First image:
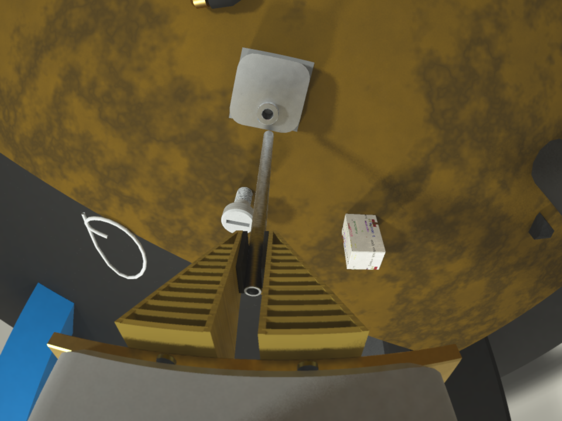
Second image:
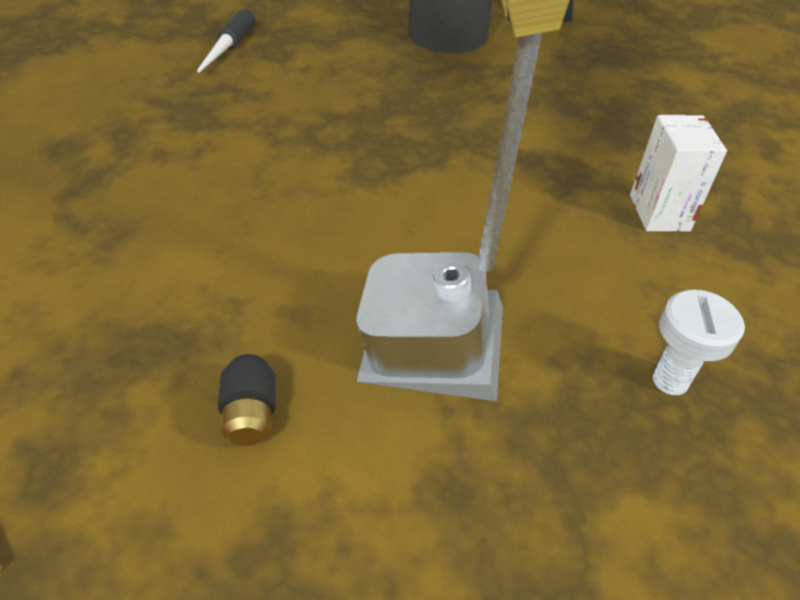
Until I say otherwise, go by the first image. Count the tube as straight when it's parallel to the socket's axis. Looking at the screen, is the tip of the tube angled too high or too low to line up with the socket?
Too high
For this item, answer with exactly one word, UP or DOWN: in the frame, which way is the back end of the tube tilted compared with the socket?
DOWN
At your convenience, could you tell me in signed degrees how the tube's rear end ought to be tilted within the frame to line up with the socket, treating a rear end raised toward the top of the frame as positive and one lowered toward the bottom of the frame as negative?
+12°
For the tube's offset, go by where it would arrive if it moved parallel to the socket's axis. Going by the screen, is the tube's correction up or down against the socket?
The correction is up on the screen.
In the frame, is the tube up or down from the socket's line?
It's down from the line in the frame.
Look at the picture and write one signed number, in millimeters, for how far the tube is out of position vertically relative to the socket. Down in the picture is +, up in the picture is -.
+14.7 mm
